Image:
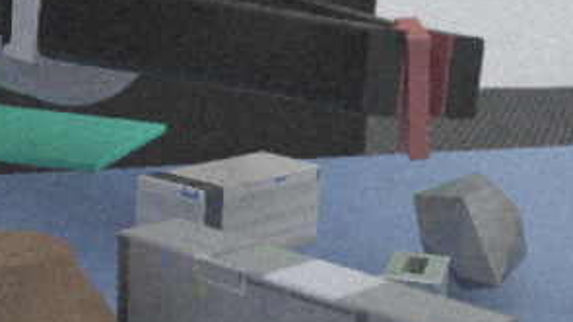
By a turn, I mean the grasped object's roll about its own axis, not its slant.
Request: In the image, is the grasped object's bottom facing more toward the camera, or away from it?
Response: Away
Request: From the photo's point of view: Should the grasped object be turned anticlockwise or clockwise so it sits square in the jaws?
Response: Anticlockwise
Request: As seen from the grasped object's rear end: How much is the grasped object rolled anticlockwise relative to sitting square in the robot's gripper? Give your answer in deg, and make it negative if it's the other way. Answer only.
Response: -29
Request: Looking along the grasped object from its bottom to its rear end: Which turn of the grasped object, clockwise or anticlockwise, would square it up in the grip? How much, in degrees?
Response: Clockwise, 29°
